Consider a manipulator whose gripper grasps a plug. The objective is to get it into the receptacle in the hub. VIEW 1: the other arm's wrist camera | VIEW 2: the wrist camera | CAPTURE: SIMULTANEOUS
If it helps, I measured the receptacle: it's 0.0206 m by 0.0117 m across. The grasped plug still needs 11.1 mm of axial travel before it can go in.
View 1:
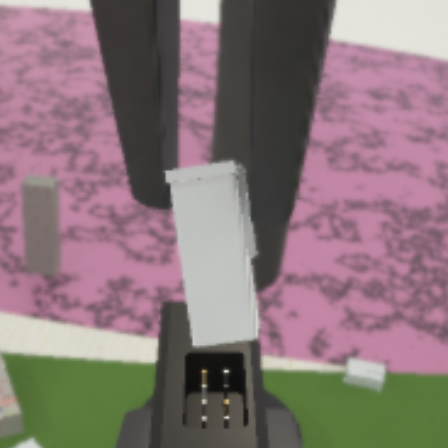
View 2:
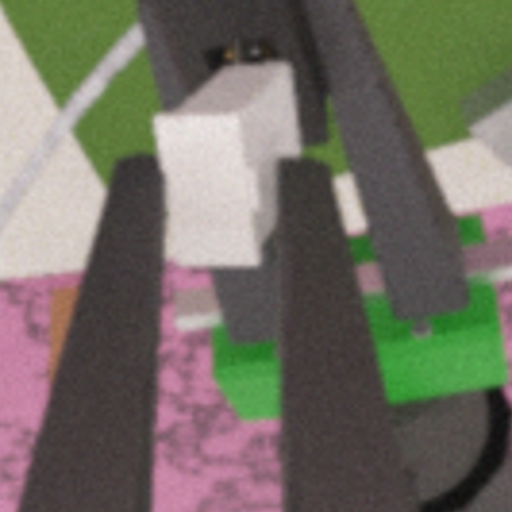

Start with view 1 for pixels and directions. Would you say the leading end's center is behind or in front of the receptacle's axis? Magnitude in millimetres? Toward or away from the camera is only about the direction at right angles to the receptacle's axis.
behind, 2.2 mm
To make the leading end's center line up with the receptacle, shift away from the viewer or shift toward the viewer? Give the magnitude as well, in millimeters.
toward, 2.2 mm
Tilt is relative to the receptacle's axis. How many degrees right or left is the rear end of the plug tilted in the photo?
9° left.
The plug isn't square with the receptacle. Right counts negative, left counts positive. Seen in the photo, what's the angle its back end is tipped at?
9°
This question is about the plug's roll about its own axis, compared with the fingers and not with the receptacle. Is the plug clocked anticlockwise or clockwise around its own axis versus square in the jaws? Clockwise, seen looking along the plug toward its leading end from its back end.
anticlockwise
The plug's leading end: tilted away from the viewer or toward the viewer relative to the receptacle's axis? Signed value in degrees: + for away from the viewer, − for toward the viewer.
-32
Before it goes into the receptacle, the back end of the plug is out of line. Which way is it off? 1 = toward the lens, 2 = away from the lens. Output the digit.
2
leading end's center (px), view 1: (228, 335)
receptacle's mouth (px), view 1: (215, 388)
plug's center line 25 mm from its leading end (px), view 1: (208, 197)
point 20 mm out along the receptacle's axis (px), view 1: (216, 303)
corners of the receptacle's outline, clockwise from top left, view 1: (185, 351), (244, 351), (248, 428), (182, 428)
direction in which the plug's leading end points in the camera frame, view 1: [0.14, 0.99, 0.01]
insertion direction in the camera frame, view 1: [0.00, 0.84, 0.55]
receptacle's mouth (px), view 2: (252, 86)
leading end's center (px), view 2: (263, 125)
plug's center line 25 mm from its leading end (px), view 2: (216, 180)
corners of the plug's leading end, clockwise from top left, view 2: (222, 66), (289, 62), (304, 183), (238, 184)
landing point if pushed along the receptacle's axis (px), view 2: (262, 75)
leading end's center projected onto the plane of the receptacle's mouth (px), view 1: (227, 379)
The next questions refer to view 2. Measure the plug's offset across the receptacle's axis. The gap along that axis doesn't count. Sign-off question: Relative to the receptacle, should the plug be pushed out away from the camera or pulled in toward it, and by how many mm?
Out away from the camera, 2.7 mm
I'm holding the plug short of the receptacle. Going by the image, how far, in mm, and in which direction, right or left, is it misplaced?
1.8 mm, right
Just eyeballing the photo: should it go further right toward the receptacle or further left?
It should go further left.
